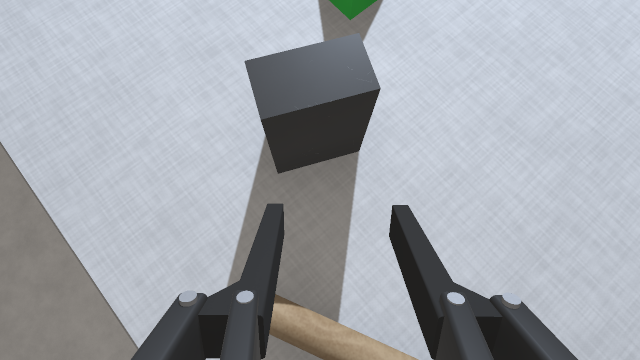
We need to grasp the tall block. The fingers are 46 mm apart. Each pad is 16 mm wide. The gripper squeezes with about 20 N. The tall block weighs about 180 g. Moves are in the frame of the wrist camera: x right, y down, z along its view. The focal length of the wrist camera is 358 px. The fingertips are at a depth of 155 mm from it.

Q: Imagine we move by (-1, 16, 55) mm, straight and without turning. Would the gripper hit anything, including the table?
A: No

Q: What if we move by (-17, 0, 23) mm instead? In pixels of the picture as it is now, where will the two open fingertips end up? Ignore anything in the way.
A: (254, 214) and (347, 215)

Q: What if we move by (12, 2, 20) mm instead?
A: (312, 220) and (406, 221)
